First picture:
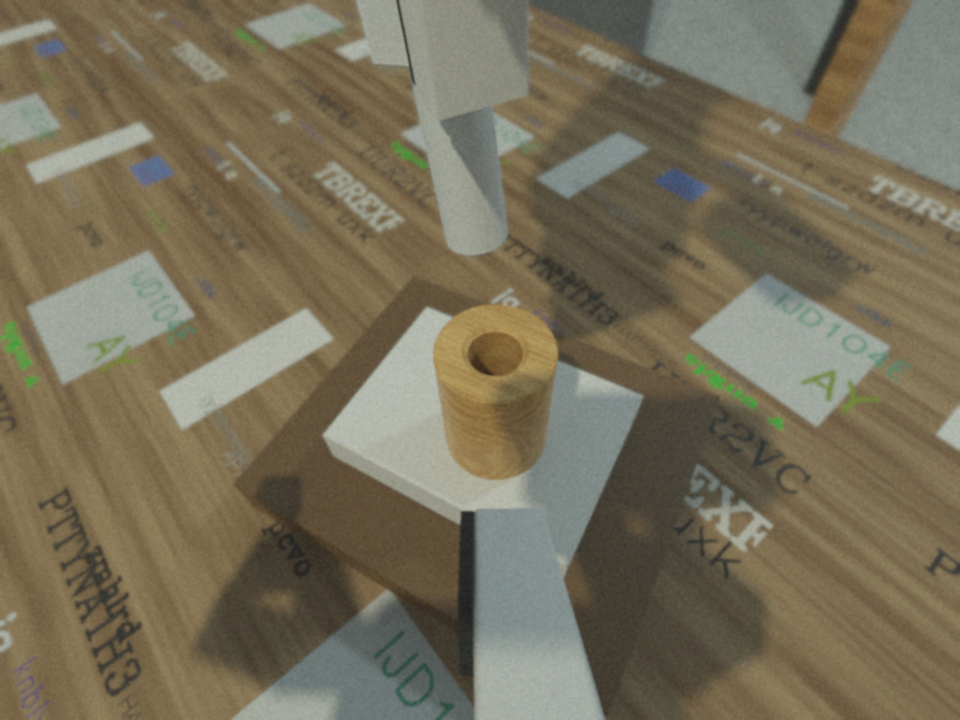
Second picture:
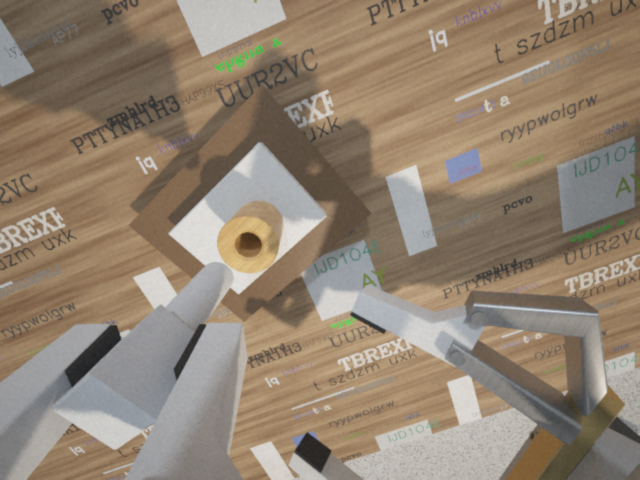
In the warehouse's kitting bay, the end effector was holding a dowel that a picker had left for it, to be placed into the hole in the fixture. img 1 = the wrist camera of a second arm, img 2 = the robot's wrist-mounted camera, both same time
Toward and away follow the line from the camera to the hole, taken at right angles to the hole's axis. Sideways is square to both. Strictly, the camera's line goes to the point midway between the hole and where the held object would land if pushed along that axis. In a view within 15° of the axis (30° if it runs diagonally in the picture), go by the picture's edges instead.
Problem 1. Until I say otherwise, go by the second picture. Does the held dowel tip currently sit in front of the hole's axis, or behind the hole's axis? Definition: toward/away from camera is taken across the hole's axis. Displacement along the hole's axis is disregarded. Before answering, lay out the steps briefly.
The second picture: tip at (219, 274), hole at (247, 246)
The first picture: tip at (477, 241), hole at (495, 349)
Let g be the gap along the axis, d the offset away from the second picture's camera, and s the offset to the right in the second picture
s ≈ -3.8 mm
In the second picture it looks 13.6 mm out along the axis: 0.37 g + 0.93 d + 0.04 s = 13.6
In the first picture it looks 19.9 mm out along the axis: 0.61 g + 0.18 d - 0.77 s = 19.9
Solving: g = 26.6 mm, d = 4.2 mm
=> Behind
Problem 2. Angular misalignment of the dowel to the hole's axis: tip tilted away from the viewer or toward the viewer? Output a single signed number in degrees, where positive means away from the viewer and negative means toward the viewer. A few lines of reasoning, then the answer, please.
If it were straight, the dowel would be seen about 29° from end-on
It's seen about 37° from end-on
Its tail end leans 37 - 29 = 8° away from the viewer, so its tip points toward the viewer
=> -8
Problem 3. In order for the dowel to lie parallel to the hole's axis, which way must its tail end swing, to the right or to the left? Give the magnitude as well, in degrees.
4° right
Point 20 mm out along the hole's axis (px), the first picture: (494, 284)
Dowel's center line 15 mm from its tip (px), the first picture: (464, 165)
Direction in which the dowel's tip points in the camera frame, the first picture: [0.14, 0.67, 0.73]
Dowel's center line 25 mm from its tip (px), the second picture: (183, 318)
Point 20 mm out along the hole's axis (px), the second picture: (238, 263)
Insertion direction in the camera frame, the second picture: [-0.05, -0.33, 0.94]
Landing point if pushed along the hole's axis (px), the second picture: (236, 249)
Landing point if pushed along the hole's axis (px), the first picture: (481, 333)
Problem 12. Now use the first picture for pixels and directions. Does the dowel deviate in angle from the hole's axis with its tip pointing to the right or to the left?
Right
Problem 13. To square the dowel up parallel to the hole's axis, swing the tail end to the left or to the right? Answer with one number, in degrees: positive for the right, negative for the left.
6
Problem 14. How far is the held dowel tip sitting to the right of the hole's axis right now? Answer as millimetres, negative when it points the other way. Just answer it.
-3.0
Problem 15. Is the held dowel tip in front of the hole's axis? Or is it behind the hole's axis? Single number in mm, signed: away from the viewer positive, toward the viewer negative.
4.7
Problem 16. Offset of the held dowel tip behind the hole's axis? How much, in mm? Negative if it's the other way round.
4.7
